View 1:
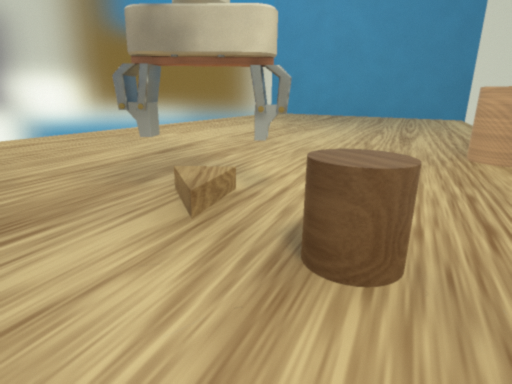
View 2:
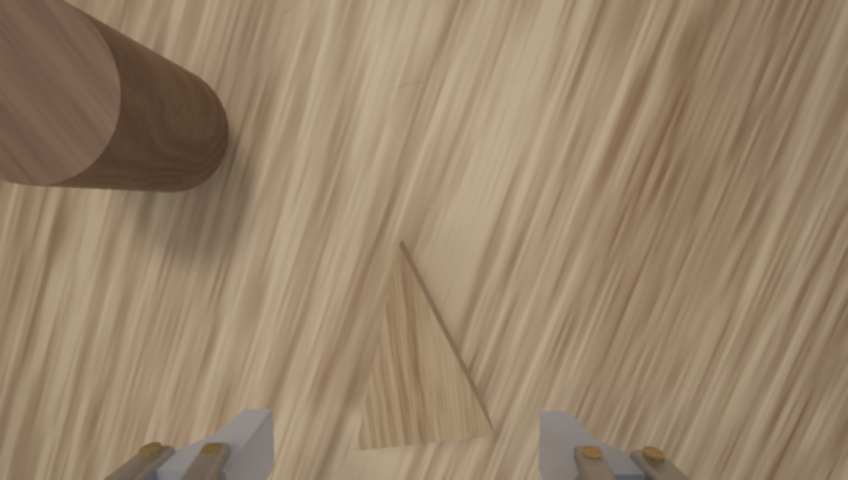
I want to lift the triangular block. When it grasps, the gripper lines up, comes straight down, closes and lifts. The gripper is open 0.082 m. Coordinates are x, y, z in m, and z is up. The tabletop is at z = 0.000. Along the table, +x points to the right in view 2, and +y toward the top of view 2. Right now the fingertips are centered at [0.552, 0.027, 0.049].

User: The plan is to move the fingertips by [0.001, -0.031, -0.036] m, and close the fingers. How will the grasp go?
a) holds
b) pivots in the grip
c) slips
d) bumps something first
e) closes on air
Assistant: c

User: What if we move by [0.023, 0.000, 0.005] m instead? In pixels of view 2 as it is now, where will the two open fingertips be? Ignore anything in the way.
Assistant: [343, 450] and [622, 452]

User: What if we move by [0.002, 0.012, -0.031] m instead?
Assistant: [309, 359] and [520, 361]
